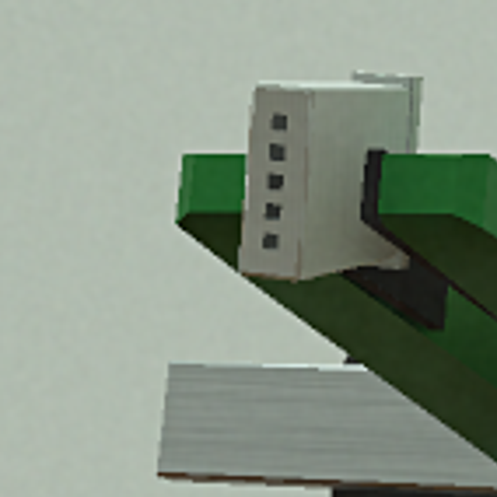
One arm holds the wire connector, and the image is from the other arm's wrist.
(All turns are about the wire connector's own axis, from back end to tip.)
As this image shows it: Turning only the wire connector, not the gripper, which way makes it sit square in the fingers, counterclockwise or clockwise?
counterclockwise
